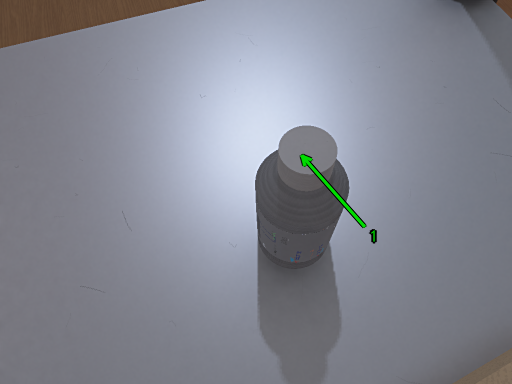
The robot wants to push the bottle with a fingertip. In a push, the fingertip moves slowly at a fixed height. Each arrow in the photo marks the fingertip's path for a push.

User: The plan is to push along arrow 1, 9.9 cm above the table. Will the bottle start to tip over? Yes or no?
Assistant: Yes
